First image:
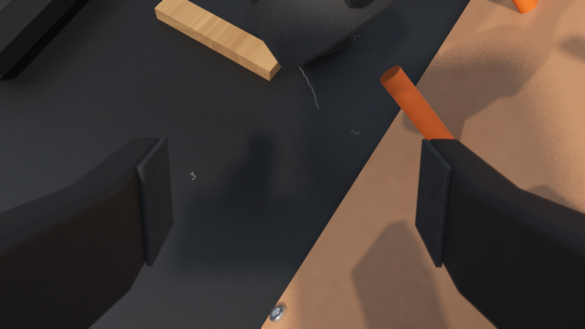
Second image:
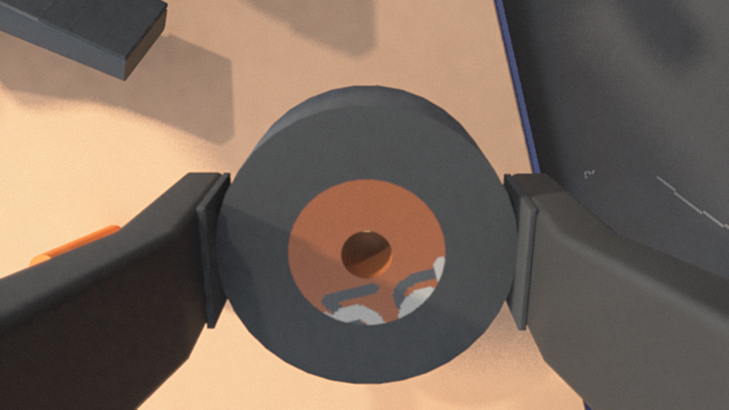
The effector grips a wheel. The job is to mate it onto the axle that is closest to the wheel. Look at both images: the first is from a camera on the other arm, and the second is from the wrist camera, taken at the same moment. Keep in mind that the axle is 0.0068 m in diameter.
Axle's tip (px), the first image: (389, 73)
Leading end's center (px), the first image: (348, 26)
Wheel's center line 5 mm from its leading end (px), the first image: (338, 10)
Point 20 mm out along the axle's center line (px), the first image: (347, 19)
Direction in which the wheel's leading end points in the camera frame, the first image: [0.57, 0.78, 0.25]
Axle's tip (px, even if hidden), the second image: (361, 192)
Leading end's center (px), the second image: (366, 211)
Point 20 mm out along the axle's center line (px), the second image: (348, 210)
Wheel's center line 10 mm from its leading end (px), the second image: (366, 232)
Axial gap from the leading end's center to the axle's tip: 18 mm
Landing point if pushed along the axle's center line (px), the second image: (376, 195)
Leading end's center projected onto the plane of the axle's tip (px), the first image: (385, 72)

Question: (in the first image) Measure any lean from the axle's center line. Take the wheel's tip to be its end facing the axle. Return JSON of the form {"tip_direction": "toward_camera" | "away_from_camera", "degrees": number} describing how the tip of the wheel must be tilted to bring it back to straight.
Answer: {"tip_direction": "away_from_camera", "degrees": 9}

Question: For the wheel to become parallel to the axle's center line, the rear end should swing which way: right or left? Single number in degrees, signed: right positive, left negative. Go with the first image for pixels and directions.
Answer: -5

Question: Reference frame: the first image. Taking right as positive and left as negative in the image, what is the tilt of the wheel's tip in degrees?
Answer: -5°

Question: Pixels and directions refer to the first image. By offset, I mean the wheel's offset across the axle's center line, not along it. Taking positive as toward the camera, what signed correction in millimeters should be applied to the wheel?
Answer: +3 mm

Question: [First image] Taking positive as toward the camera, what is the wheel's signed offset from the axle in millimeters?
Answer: -3 mm

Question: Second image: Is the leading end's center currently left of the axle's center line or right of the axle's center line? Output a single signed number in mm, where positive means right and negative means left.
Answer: 3

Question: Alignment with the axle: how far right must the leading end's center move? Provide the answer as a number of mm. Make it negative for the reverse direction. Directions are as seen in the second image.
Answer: -3
